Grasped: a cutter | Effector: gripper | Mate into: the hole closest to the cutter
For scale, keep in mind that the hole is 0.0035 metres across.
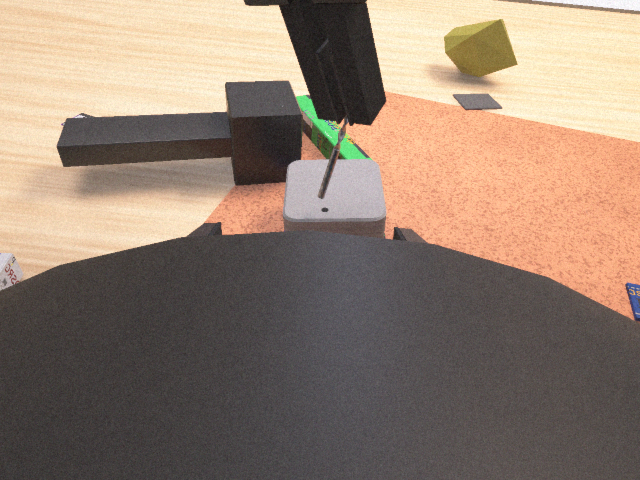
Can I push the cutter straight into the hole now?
No. Tilt the cutter's tail end 18° to the left and 11° nearer to the camera, pivoting on its leading end. Move the cutter 1.9 mm to the right and 0.7 mm further from the camera. Then push it straight in.
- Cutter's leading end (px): (320, 197)
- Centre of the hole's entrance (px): (324, 209)
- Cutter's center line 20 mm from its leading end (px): (333, 158)

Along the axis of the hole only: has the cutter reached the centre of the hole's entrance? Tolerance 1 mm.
No
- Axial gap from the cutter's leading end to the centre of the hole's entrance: 7.9 mm
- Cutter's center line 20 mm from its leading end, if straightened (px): (319, 160)
